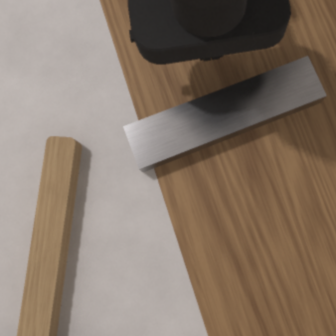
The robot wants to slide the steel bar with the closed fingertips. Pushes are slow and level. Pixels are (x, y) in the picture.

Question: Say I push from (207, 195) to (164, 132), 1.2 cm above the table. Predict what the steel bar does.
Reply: It slides, and turns clockwise by about 20° (seen from above).
